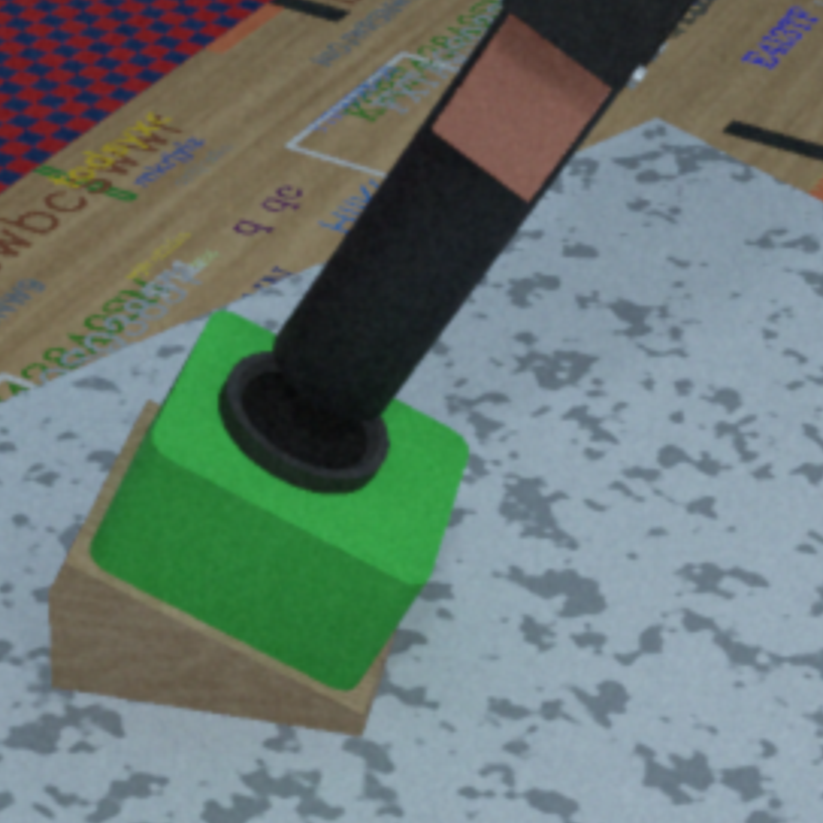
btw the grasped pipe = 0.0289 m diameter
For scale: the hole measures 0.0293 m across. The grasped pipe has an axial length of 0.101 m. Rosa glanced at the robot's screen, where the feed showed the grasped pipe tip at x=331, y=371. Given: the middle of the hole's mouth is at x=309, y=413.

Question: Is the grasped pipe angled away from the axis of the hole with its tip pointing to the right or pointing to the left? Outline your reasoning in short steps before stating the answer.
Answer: Tip at x=331, y=371
50 mm back along its center line: x=447, y=209
If it were straight, that would be at x=434, y=200
The difference has a component of 15.7 px to the right
At about 4.84 px/mm, that's 15.7 / 4.84 = 3.2 mm
Its tail end leans asin(3.2 / 50) = 4° that way, so its tip points to the left
So: Left
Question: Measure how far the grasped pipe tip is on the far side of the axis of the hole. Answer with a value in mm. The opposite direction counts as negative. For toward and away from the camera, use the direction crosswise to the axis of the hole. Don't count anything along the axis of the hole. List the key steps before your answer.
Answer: Tip at x=331, y=371, hole at x=309, y=413
Gap along the axis ≈ 2.2 mm
Pushed straight in, it lands at x=327, y=378
Its miss has a component of 39.8 px further from the camera
Scale that way ≈ 2.68 px/mm
Offset = 39.8 / 2.68 = 14.9 mm
So: 14.9
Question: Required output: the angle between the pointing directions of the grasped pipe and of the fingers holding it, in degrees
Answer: 0°
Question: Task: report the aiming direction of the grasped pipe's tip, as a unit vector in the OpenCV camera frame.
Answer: [-0.53, 0.66, 0.53]
